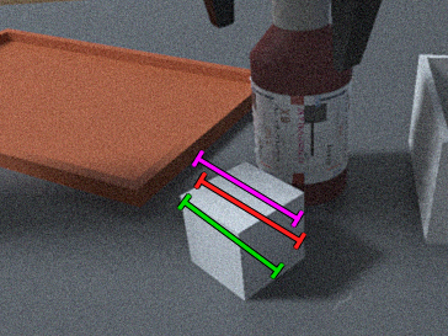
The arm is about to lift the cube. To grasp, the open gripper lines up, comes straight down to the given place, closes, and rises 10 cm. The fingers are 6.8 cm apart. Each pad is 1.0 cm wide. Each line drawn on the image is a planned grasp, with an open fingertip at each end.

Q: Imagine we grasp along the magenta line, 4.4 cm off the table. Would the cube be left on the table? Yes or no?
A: Yes
